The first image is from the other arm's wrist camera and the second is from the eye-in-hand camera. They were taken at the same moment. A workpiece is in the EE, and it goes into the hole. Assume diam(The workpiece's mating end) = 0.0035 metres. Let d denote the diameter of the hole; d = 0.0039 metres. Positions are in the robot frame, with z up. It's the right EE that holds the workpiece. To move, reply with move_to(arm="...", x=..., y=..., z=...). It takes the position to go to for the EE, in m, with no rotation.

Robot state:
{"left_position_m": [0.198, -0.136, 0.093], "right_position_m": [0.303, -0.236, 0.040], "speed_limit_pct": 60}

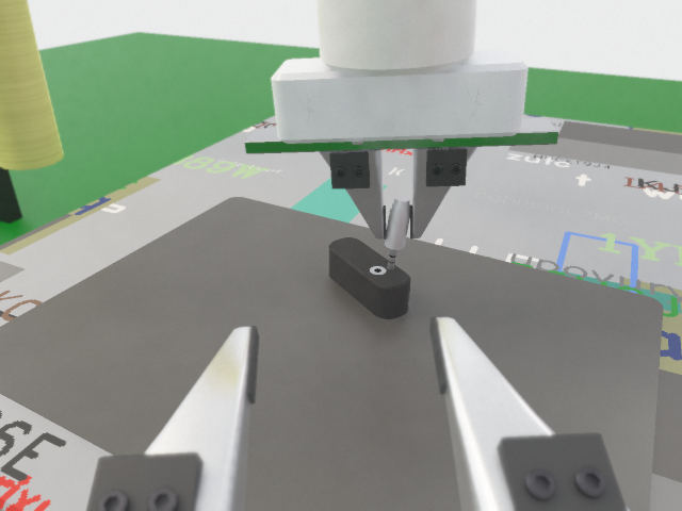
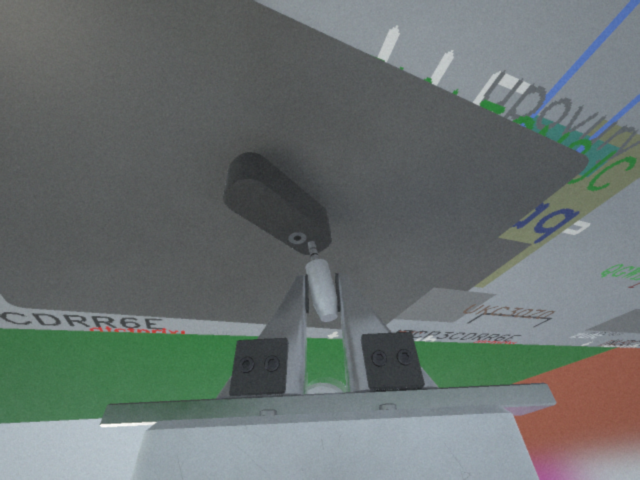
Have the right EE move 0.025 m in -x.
move_to(arm="right", x=0.278, y=-0.236, z=0.040)
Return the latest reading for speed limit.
60%
